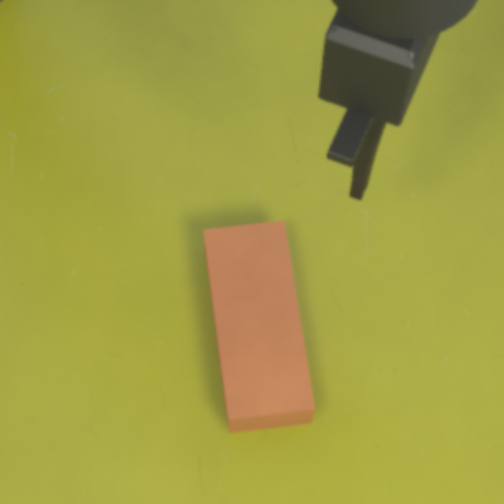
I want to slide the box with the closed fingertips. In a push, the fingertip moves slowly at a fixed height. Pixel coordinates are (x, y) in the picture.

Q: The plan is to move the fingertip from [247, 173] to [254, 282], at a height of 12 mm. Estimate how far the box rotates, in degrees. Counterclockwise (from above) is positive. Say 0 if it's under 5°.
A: 0
